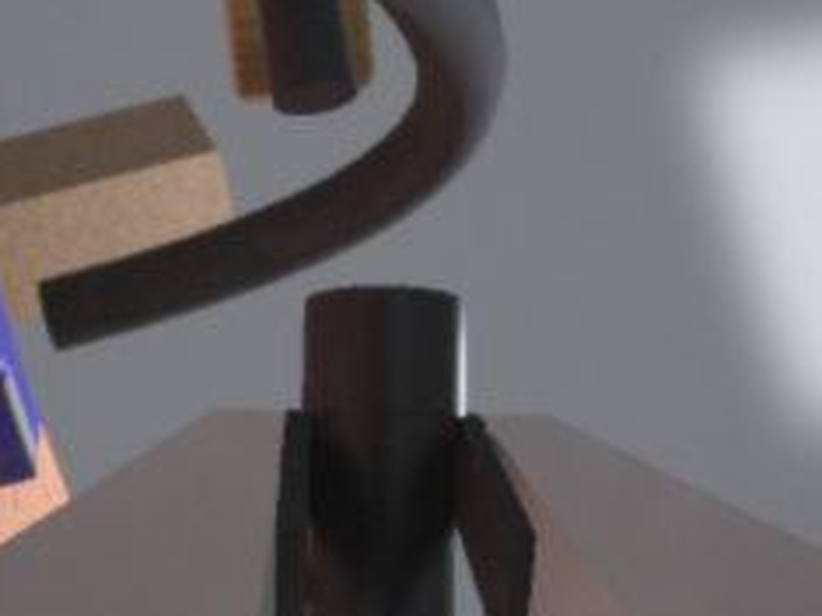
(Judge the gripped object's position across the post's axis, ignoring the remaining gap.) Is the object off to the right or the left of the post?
It's off to the right.
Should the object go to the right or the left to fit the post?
It should go to the left.
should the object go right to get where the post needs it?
no
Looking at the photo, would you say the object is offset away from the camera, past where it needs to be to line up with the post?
No
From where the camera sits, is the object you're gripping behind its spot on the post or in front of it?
In front
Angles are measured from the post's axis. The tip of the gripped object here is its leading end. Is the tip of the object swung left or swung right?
It's swung right.
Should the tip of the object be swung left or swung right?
It should be swung left.
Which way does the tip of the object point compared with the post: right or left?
Right
